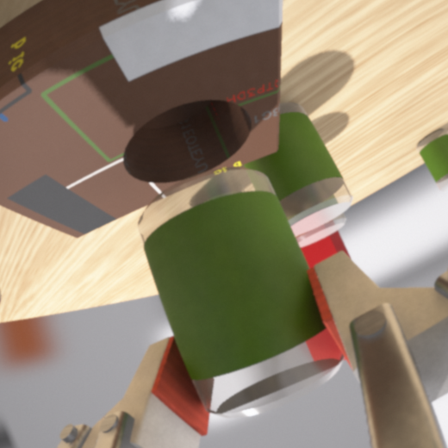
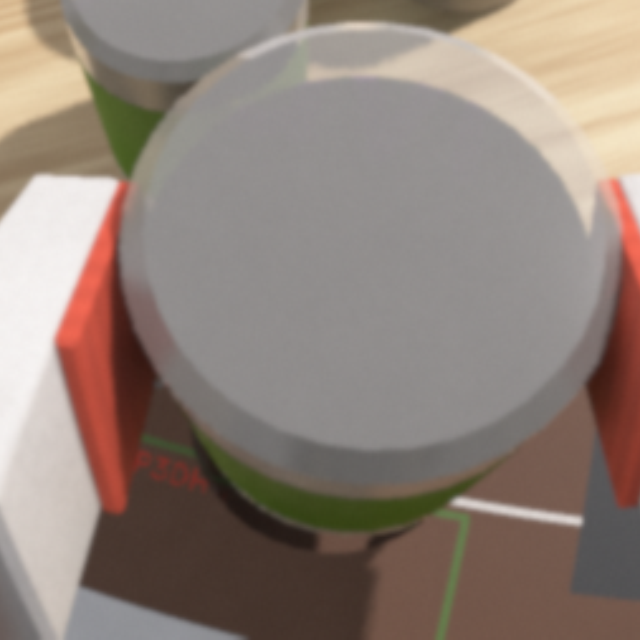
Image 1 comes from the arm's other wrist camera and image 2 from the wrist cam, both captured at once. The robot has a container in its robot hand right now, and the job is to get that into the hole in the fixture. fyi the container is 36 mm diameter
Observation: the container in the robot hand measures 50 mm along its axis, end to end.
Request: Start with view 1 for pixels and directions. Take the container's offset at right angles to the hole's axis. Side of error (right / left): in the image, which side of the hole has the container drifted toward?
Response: Left

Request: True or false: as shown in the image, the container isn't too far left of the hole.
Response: False
